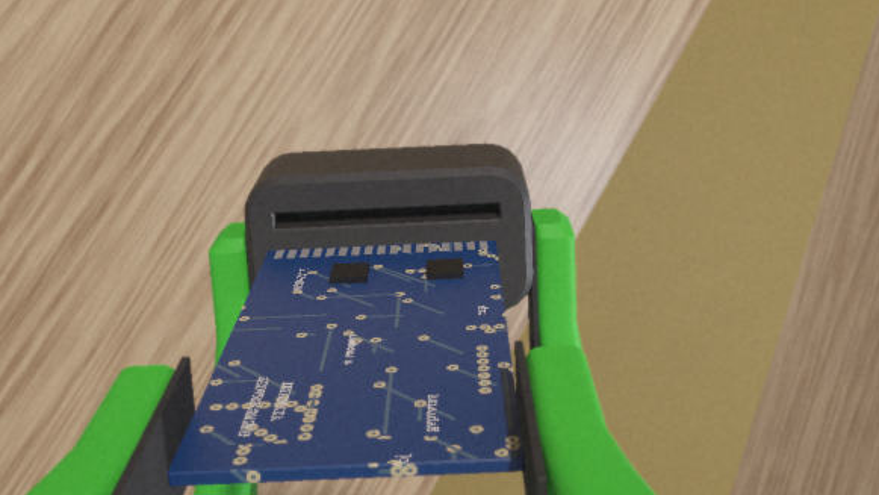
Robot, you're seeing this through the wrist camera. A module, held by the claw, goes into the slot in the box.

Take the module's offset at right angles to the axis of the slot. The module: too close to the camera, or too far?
Too far
